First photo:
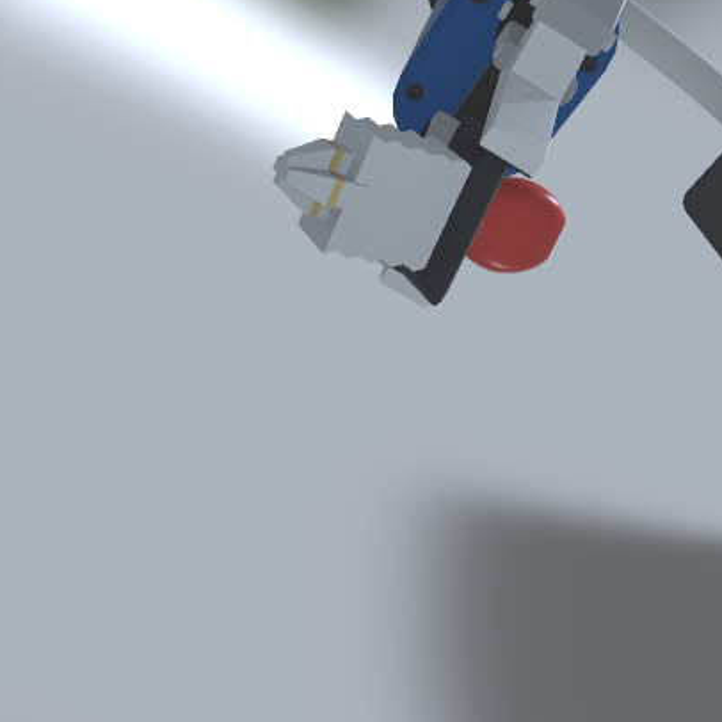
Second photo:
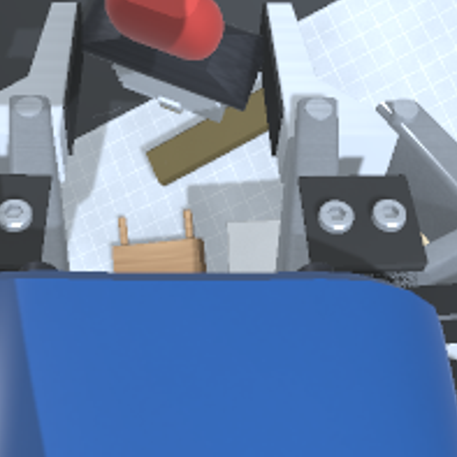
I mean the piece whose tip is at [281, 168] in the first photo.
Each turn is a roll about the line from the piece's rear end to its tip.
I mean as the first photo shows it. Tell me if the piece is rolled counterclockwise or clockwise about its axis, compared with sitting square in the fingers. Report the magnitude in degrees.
counterclockwise, 22°
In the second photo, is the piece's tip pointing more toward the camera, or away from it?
away
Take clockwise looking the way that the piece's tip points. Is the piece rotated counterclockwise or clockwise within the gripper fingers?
clockwise
